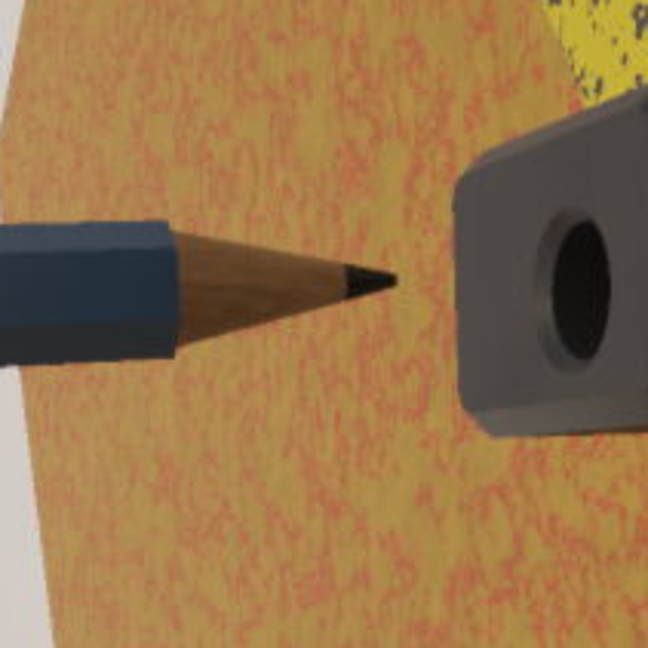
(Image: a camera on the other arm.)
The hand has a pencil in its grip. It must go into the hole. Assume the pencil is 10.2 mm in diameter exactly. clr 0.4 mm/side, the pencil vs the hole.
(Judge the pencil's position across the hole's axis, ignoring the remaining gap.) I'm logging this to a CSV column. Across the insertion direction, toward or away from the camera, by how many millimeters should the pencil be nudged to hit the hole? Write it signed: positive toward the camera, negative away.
4
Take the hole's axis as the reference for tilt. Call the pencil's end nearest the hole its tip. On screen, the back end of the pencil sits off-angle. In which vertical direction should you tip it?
Up
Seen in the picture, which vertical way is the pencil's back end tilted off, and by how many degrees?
Down, 3°
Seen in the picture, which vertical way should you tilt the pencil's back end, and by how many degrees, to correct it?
Up, 3°
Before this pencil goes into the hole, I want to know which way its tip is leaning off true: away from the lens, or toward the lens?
Toward the lens
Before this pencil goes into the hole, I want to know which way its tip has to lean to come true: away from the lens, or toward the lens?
Away from the lens
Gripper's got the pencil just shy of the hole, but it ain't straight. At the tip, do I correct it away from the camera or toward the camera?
Away
